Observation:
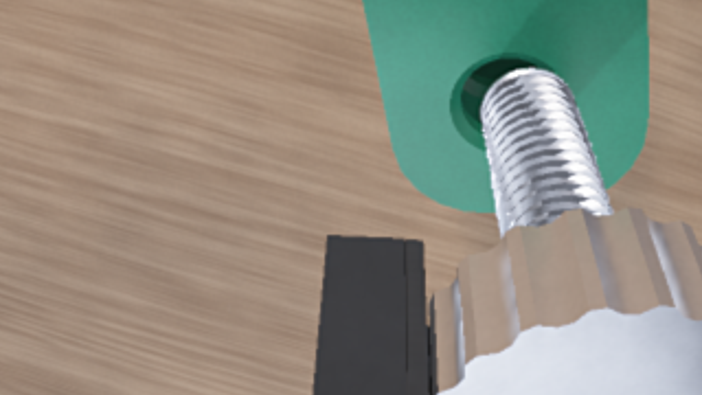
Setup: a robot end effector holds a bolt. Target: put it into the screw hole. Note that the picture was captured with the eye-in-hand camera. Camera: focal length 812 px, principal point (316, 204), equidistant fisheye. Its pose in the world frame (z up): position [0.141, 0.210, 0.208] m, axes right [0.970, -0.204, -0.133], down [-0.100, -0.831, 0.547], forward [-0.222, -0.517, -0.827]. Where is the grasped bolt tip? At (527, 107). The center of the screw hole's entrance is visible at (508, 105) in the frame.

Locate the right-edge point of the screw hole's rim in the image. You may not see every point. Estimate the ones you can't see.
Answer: (555, 97)
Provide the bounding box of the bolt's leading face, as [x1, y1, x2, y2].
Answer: [484, 69, 570, 143]
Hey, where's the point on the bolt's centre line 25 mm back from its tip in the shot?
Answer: (551, 202)
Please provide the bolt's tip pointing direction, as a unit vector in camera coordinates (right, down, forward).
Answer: [0.07, -0.63, 0.77]
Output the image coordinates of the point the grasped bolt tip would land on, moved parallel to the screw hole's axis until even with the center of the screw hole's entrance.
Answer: (524, 93)
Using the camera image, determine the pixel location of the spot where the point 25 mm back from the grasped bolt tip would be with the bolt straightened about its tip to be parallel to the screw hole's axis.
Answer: (544, 199)
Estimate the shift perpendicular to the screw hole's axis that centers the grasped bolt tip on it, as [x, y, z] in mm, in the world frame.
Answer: [-3.0, -2.1, -0.2]
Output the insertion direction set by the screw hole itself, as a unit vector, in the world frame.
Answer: [0.00, 0.08, -1.00]
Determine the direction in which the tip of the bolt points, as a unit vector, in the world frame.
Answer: [-0.04, 0.11, -0.99]
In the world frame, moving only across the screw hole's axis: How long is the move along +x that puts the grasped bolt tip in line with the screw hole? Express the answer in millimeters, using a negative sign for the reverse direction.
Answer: -3
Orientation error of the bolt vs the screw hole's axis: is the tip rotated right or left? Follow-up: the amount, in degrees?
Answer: 2 degrees left
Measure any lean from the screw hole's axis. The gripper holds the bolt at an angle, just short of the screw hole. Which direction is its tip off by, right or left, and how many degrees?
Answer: Left, 2 degrees
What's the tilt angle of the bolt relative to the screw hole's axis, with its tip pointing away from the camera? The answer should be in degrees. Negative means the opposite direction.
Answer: -2
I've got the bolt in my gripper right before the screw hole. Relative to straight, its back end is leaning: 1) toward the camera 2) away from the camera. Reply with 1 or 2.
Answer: 2
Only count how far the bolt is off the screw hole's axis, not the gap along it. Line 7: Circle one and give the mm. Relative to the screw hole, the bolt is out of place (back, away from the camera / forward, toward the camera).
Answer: Forward, toward the camera, 2 mm
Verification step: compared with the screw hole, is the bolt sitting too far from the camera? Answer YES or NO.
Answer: NO
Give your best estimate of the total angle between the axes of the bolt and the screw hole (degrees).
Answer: 3
